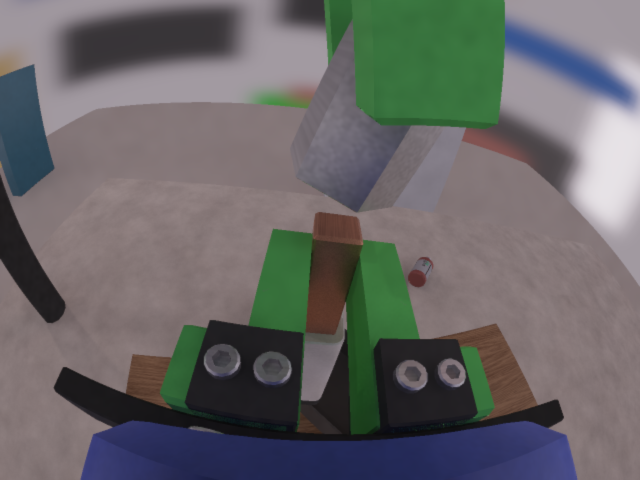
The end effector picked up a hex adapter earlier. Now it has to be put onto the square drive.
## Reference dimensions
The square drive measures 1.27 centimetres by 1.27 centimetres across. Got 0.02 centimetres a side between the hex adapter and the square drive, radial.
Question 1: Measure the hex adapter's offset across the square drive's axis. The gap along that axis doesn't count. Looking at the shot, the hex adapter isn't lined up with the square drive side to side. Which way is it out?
Left

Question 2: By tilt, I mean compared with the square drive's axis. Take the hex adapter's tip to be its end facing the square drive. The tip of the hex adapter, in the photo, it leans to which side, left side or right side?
left

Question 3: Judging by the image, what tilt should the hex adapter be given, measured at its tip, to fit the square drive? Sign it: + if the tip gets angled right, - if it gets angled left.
16.8°

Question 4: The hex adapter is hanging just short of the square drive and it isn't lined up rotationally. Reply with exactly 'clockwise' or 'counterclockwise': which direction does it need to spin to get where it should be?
clockwise

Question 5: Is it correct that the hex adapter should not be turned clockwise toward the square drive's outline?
No

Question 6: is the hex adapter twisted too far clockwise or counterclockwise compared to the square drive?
counterclockwise
